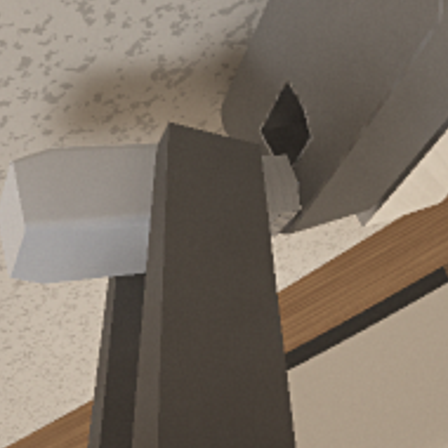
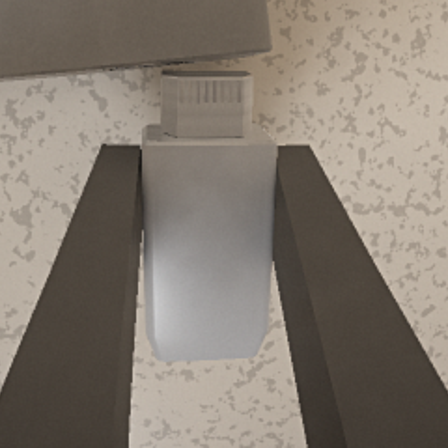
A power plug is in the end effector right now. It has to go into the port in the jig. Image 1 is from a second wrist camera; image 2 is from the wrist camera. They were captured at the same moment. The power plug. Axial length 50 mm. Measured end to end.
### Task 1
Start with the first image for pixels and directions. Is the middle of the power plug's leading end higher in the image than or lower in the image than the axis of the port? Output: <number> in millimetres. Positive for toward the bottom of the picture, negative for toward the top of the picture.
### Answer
12.0
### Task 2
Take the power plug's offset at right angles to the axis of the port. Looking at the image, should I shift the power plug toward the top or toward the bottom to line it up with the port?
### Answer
Shift it toward the top of the image.
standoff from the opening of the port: 2.4 mm
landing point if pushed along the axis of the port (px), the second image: (205, 58)
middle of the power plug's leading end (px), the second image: (207, 73)
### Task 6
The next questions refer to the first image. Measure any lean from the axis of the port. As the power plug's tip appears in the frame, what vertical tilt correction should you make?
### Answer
Tip tilted up
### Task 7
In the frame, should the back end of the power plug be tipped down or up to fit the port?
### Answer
down
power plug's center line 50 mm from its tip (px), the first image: (10, 221)
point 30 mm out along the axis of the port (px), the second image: (168, 230)
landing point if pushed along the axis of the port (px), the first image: (290, 196)
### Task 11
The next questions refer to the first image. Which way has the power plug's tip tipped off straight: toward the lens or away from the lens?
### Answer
Away from the lens, by 2.8°.
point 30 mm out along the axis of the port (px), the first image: (133, 164)
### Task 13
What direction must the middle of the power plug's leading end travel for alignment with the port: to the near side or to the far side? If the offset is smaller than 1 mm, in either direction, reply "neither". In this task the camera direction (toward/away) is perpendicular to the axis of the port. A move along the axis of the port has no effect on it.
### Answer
near side
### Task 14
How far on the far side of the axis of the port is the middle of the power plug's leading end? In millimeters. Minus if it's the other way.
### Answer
4.4
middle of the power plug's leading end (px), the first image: (279, 199)
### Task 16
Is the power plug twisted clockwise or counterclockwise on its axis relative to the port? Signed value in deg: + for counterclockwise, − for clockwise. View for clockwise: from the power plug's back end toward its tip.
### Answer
-1.0
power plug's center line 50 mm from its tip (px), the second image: (204, 341)
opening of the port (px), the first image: (286, 130)
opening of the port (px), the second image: (149, 66)
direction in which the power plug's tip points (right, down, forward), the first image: [0.88, -0.06, 0.47]
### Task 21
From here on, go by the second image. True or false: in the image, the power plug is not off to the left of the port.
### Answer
True
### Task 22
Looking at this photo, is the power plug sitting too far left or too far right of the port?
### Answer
It's sitting too far right.
